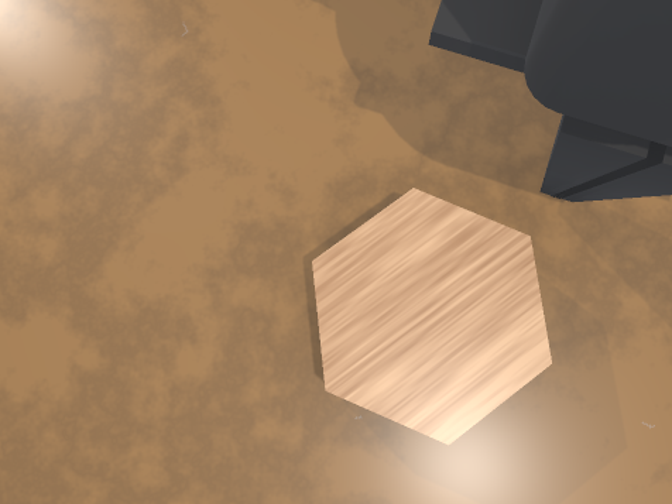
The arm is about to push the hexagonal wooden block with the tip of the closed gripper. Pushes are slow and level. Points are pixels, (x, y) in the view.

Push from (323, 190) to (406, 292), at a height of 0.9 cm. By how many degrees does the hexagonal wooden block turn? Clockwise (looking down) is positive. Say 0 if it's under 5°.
0
